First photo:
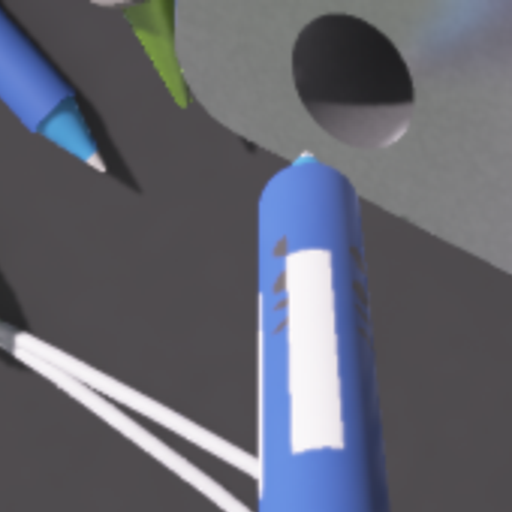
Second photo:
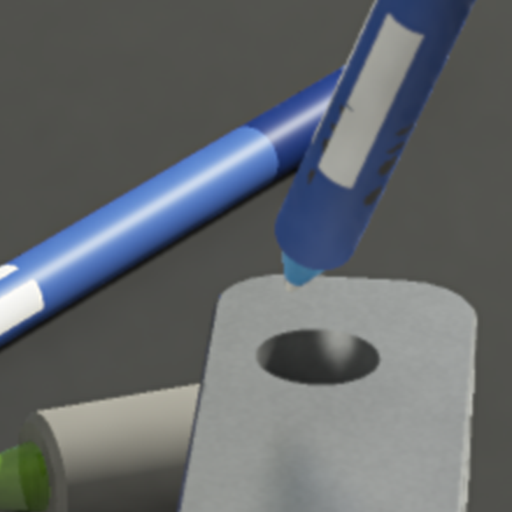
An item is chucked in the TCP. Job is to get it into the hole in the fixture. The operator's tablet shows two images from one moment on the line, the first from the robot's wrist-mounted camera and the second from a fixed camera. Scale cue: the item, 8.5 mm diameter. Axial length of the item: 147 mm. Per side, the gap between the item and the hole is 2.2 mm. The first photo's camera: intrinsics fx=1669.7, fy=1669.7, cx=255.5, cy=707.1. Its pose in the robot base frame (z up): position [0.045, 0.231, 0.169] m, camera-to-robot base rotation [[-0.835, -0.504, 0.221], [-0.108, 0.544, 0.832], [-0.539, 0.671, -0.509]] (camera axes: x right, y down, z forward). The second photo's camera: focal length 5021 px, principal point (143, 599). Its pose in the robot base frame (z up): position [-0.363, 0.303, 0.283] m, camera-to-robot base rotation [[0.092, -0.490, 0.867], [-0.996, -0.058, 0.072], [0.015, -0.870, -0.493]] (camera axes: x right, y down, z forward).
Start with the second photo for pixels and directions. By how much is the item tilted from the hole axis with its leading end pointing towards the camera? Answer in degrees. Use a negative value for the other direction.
-32

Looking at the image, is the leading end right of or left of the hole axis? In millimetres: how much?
3 mm left

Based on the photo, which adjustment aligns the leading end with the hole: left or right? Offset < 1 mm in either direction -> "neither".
right

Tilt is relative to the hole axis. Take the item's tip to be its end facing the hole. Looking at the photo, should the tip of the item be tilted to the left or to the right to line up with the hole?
To the right.

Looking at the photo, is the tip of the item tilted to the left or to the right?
To the left.

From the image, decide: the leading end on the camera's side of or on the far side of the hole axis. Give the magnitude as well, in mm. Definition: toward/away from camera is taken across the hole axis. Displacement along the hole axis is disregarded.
0 mm

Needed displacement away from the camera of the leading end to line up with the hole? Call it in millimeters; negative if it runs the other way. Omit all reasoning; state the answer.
0
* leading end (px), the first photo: (306, 156)
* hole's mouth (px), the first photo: (352, 83)
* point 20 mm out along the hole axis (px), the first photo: (230, 197)
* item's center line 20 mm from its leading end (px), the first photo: (311, 263)
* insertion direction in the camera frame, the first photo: [0.54, -0.67, 0.51]
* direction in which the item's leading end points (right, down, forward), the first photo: [0.00, -0.67, 0.74]
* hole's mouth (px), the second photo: (317, 356)
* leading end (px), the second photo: (290, 288)
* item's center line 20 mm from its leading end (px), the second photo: (338, 185)
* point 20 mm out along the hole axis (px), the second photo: (324, 179)
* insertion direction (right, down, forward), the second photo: [-0.02, 0.87, 0.49]
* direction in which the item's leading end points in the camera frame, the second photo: [-0.21, 0.46, 0.86]
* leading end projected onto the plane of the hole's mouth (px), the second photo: (287, 357)
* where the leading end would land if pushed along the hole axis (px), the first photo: (351, 113)
